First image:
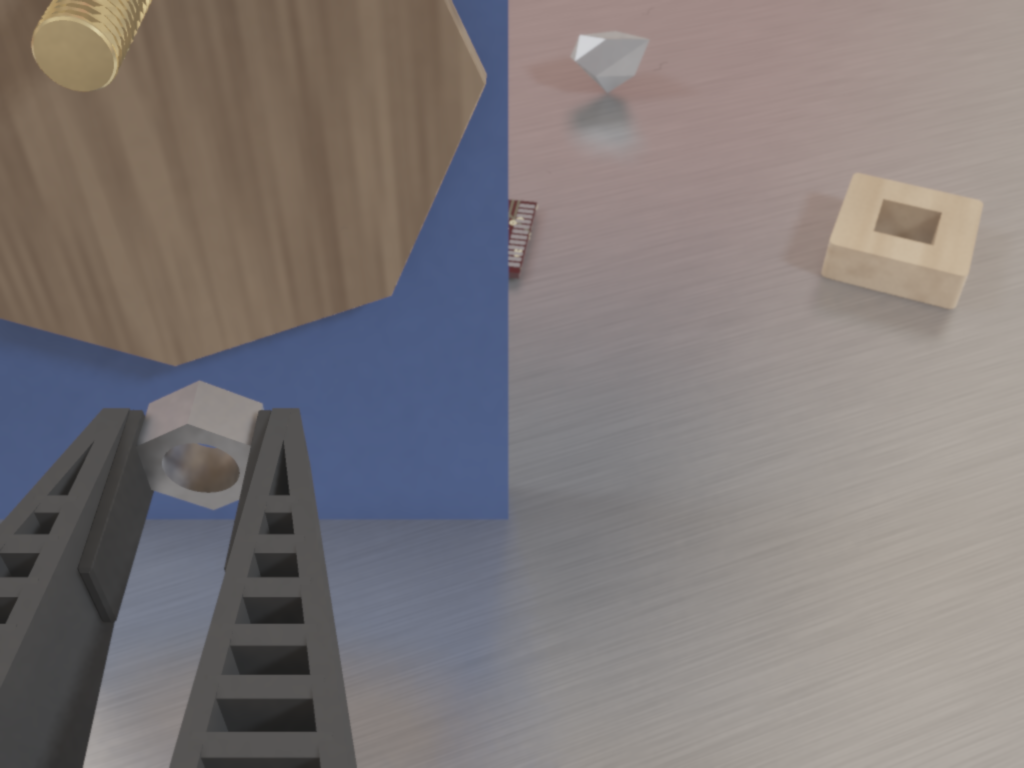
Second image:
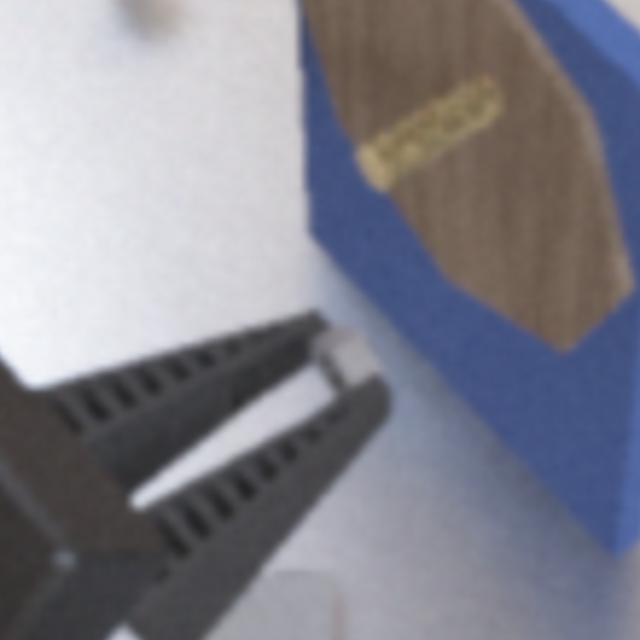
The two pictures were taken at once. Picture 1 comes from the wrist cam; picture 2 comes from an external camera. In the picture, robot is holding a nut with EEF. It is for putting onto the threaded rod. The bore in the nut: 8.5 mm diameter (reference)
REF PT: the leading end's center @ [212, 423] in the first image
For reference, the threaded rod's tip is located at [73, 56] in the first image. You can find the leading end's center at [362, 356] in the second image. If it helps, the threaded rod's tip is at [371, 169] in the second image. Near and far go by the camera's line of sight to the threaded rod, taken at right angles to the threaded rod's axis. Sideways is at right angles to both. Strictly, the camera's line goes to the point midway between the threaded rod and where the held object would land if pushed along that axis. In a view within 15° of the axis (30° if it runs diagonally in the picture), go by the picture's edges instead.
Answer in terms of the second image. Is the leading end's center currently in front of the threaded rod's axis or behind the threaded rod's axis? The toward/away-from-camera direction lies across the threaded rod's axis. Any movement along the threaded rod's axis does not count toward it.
Behind

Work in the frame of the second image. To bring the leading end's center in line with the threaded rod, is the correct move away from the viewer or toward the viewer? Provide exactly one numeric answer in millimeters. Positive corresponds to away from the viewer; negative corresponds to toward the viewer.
-33.8
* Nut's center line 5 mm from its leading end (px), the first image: [204, 456]
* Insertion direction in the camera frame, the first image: [0.00, -0.71, 0.70]
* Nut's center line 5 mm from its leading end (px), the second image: [341, 370]
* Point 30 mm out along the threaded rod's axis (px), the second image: [229, 258]
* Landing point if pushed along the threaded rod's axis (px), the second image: [394, 336]
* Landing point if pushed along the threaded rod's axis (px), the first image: [223, 379]

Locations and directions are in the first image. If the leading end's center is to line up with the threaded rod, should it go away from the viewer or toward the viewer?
Toward

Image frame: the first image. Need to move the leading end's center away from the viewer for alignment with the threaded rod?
No
